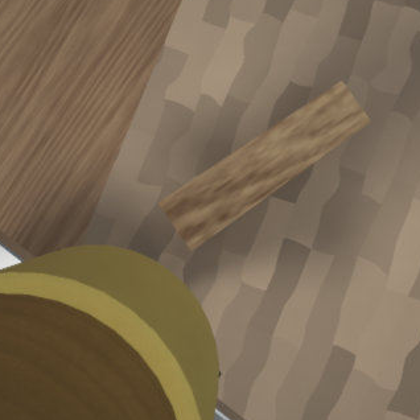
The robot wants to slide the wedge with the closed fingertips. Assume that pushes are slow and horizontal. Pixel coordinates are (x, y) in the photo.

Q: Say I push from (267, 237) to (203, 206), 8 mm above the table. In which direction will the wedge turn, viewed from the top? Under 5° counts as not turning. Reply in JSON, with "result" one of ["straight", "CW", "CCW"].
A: {"result": "CW"}
